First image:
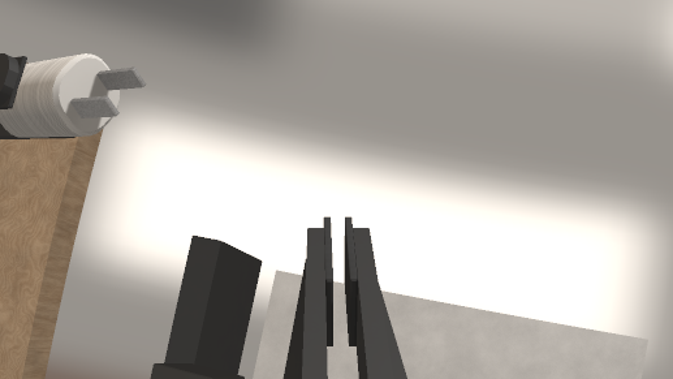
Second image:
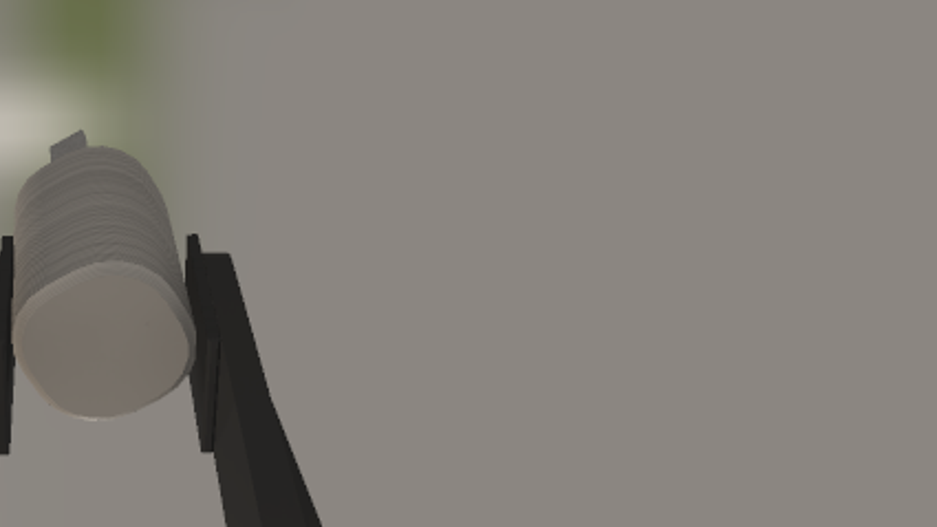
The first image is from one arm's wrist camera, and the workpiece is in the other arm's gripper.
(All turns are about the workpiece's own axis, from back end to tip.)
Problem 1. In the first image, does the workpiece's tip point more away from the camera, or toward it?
toward
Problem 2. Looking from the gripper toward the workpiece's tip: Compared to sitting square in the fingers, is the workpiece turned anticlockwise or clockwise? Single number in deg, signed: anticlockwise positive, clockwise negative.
+29.9
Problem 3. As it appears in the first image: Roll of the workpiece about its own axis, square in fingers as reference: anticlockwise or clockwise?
clockwise
